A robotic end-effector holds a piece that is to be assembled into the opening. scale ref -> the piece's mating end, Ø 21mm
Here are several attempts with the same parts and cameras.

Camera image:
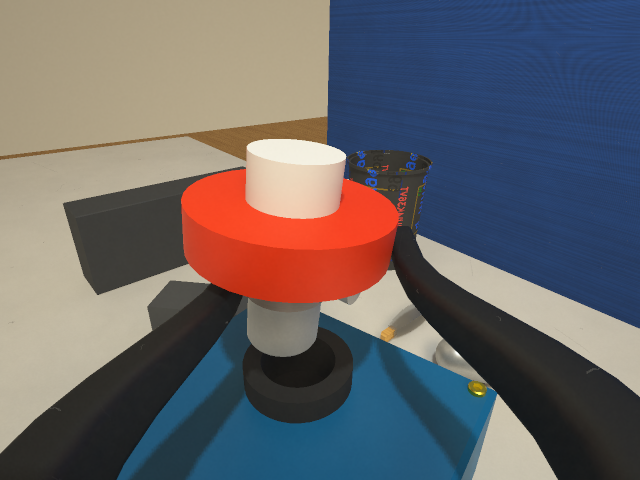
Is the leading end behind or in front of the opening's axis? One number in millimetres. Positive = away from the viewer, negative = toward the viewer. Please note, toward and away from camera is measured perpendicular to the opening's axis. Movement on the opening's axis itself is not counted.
-2

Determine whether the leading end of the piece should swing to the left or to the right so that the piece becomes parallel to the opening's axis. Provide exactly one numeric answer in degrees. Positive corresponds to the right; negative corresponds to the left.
+5
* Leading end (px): [282, 333]
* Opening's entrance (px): [298, 358]
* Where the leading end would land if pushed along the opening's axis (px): [283, 363]
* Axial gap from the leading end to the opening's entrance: 12 mm

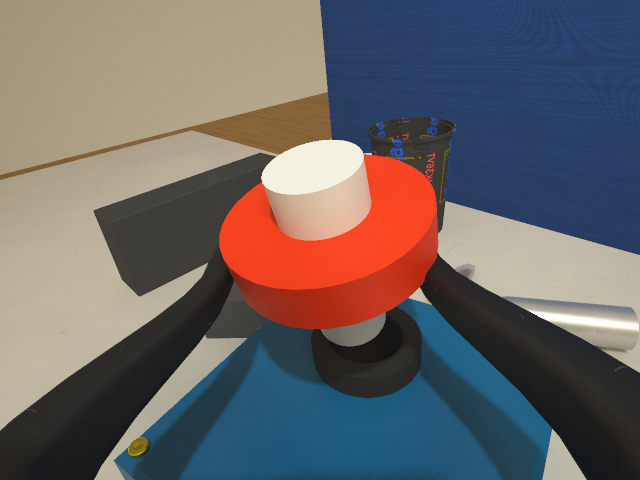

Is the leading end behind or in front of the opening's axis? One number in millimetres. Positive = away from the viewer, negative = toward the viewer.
0

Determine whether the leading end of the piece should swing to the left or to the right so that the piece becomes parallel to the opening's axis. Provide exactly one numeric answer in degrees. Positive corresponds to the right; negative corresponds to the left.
-7

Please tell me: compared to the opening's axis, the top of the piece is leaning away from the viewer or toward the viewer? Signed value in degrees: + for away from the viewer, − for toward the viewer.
-10
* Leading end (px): [352, 319]
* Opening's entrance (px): [365, 335]
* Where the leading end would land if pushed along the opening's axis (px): [353, 335]
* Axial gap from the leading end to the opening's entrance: 7 mm

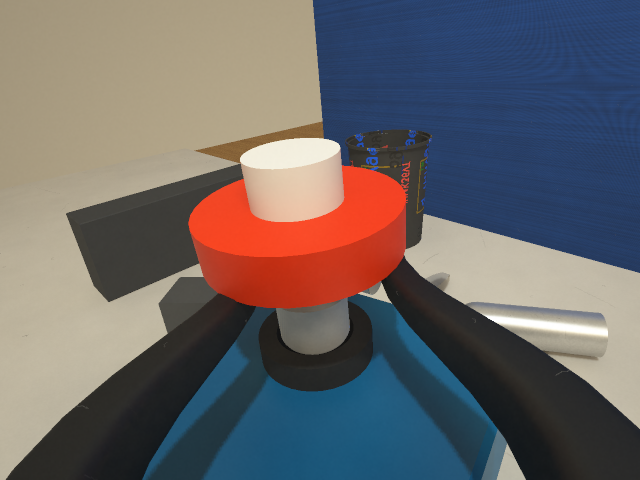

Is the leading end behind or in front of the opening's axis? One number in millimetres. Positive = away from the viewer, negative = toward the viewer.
-2

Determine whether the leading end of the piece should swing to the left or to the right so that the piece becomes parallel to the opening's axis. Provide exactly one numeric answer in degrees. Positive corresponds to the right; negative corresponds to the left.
-1

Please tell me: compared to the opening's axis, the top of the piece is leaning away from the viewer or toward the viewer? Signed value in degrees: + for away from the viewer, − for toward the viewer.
-3
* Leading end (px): [315, 330]
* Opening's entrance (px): [315, 328]
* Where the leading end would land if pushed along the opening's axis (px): [315, 332]
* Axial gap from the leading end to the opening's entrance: 1 mm

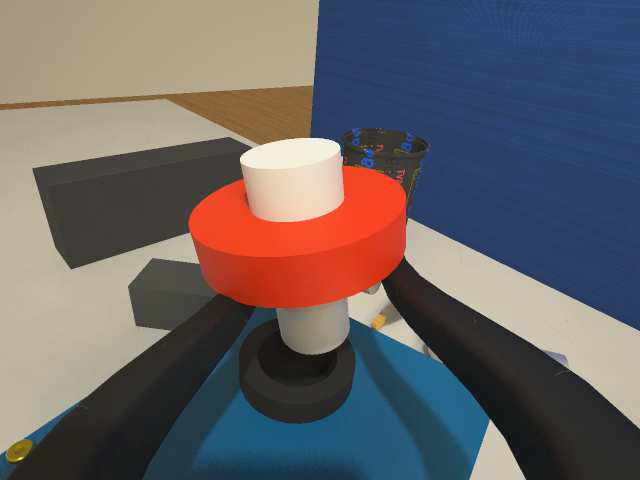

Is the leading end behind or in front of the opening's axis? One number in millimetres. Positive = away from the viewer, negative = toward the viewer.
+4

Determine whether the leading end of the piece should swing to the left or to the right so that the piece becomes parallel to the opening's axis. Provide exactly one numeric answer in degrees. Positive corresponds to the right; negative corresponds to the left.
-10

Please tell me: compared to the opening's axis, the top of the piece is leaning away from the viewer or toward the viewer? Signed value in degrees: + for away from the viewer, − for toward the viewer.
+1
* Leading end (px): [315, 330]
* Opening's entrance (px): [297, 354]
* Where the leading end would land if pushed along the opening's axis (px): [314, 345]
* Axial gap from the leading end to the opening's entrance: 6 mm

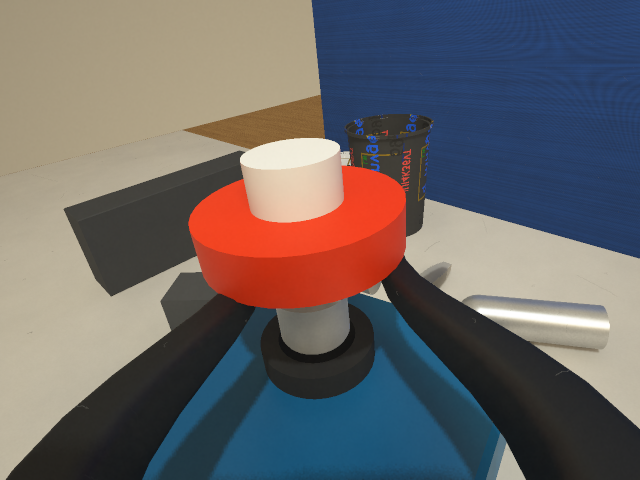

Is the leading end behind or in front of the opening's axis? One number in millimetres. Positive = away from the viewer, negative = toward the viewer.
-1

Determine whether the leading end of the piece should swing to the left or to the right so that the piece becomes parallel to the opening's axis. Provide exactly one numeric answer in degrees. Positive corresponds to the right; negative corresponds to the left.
0

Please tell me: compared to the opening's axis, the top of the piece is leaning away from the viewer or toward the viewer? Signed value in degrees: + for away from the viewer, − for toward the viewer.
0
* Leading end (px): [315, 330]
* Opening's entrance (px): [316, 334]
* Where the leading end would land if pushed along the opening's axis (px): [316, 336]
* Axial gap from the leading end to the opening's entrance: 3 mm
